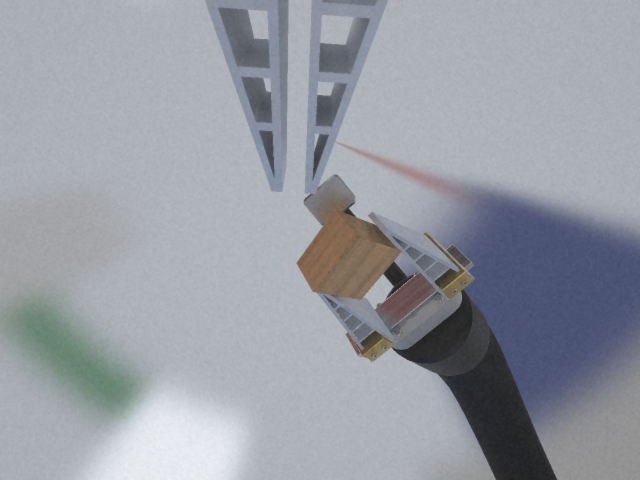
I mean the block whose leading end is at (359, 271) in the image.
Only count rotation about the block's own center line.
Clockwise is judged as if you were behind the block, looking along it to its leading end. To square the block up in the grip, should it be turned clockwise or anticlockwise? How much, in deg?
anticlockwise, 16 deg
